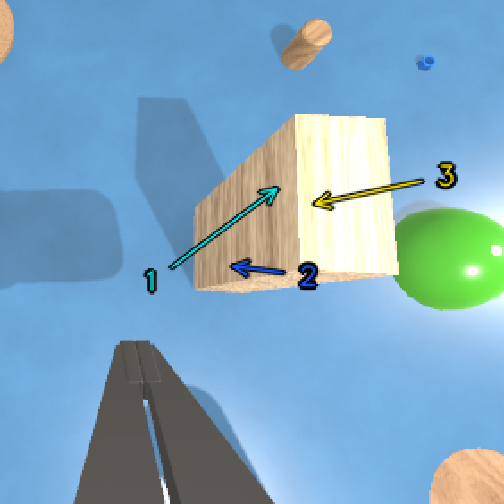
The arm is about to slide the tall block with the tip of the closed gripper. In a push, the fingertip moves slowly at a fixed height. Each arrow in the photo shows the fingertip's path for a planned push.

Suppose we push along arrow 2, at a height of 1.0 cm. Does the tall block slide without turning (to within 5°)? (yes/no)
no
